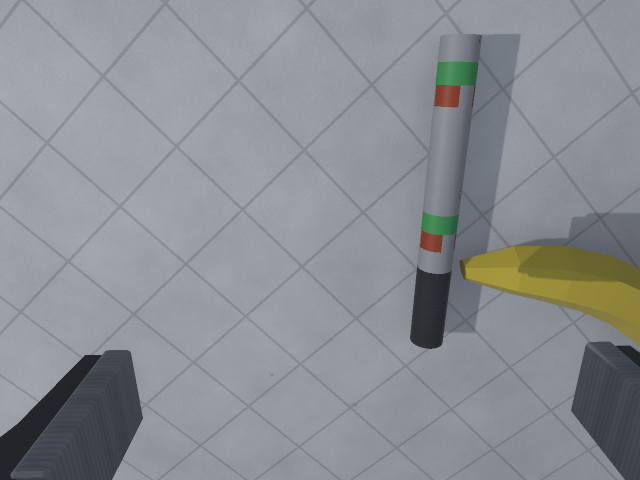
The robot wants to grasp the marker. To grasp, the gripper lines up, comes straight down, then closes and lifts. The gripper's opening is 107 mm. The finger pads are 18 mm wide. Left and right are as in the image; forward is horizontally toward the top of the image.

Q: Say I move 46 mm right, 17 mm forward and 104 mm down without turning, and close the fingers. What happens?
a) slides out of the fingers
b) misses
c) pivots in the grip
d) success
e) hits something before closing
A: d

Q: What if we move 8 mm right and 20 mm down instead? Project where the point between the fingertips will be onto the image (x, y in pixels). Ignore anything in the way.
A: [380, 335]

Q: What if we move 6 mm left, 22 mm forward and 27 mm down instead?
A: [330, 254]
